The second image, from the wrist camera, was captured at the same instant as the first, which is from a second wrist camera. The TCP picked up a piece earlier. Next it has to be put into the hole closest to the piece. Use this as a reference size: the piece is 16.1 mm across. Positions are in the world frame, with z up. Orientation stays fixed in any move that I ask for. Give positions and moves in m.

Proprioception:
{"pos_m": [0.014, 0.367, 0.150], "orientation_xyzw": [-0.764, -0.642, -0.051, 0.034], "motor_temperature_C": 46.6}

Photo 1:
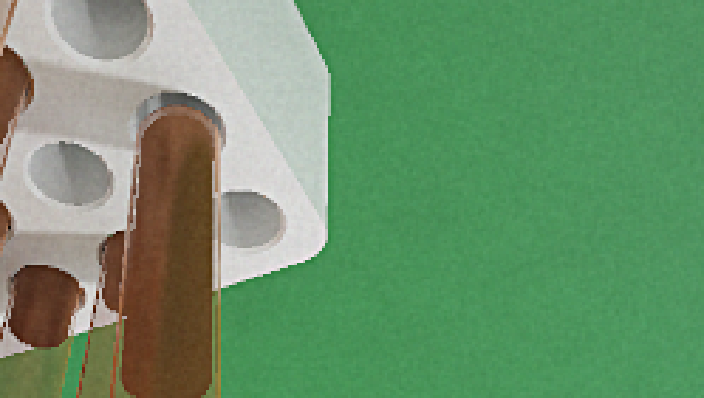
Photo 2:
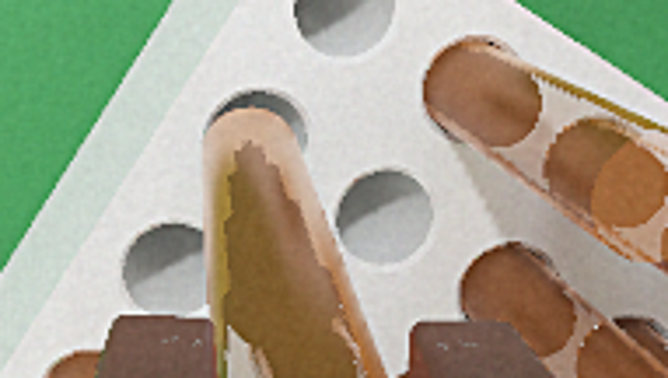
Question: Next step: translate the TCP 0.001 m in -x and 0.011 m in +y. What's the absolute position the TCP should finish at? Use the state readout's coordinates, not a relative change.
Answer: [0.013, 0.378, 0.150]
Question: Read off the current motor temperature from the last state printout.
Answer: 46.6 C
